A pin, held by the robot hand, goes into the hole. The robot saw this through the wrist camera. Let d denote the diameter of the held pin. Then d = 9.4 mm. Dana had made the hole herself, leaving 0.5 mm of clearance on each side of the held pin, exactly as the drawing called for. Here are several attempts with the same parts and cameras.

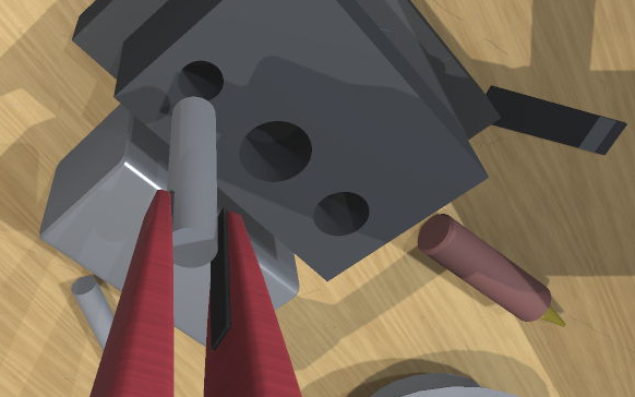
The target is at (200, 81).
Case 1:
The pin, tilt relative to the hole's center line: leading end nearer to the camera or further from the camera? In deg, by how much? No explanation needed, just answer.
3° nearer

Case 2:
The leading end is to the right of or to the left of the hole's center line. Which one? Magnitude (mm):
1.6 mm left
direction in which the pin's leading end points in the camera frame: [-0.01, -0.62, 0.79]

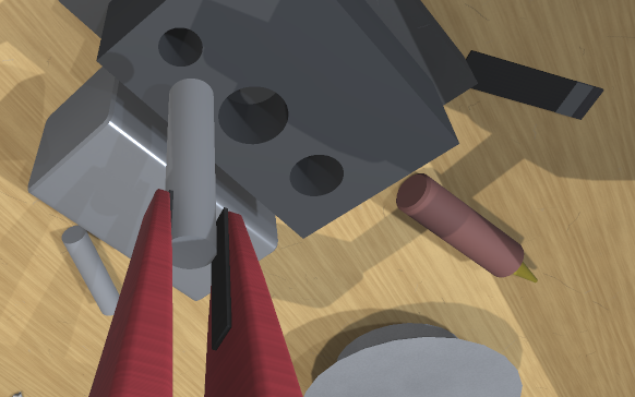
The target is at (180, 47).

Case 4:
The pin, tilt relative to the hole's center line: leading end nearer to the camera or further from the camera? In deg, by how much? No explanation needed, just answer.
7° nearer

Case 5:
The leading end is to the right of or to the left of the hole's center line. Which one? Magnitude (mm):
2.8 mm right
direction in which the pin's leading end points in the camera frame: [-0.02, -0.73, 0.68]

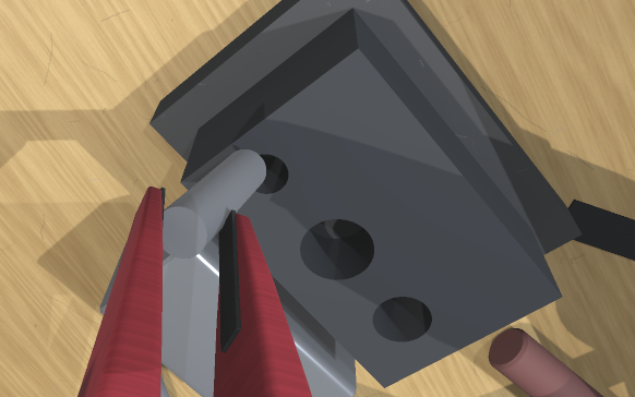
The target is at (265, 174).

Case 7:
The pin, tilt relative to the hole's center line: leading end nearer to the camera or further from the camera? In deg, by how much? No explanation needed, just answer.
11° further

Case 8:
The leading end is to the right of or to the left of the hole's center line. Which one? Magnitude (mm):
4.6 mm left
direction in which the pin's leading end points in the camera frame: [0.30, -0.28, 0.91]

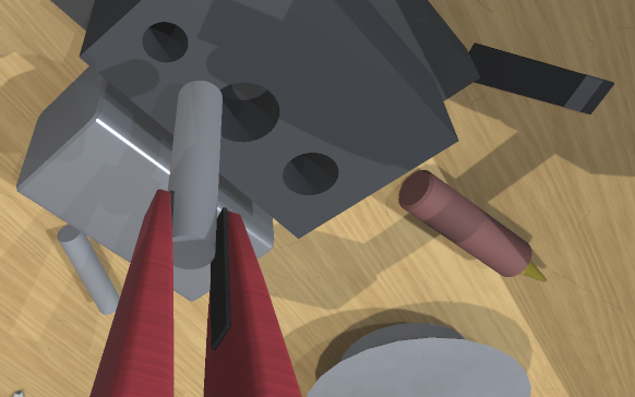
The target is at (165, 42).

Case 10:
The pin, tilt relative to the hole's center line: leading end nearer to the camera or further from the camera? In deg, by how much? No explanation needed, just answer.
5° nearer

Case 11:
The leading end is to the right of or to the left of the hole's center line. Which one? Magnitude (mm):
8.6 mm right
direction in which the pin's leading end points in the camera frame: [0.03, -0.72, 0.69]

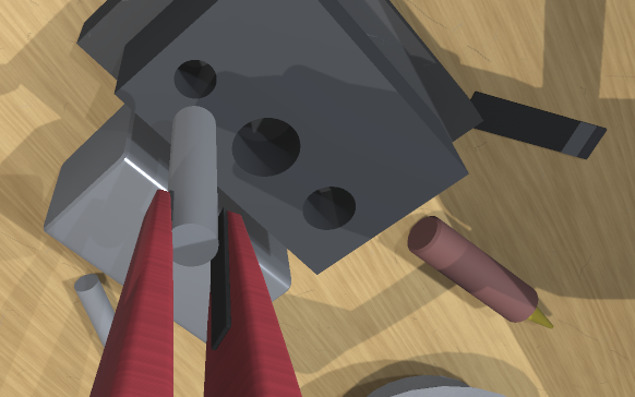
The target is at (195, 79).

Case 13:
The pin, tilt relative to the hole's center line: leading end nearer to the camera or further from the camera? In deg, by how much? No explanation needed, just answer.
0°

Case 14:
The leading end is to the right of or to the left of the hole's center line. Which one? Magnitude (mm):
0.0 mm
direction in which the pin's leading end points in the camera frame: [-0.02, -0.56, 0.83]

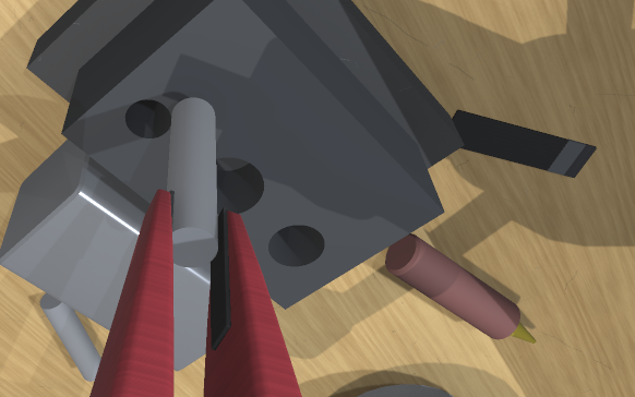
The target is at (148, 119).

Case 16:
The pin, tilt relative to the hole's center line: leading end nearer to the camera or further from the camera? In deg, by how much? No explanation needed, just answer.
0°

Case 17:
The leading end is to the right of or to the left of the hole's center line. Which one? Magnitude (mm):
9.8 mm right
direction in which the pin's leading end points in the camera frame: [-0.02, -0.61, 0.79]

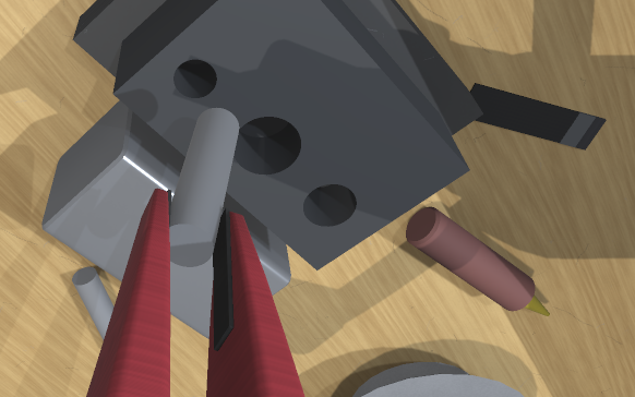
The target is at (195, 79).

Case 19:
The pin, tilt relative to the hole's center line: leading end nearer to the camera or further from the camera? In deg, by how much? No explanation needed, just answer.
2° further

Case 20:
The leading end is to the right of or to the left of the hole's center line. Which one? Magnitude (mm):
4.8 mm right
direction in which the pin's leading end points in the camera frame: [0.13, -0.55, 0.82]

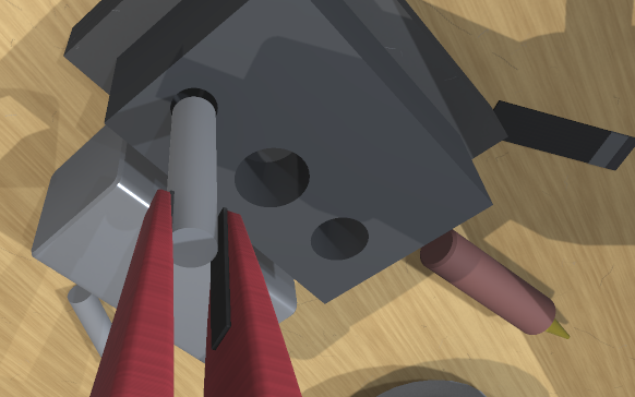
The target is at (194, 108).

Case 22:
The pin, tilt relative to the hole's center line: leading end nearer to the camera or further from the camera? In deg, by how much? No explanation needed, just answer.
0°

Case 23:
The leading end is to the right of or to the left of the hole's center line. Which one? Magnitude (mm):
0.0 mm
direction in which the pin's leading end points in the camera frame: [-0.01, -0.62, 0.79]
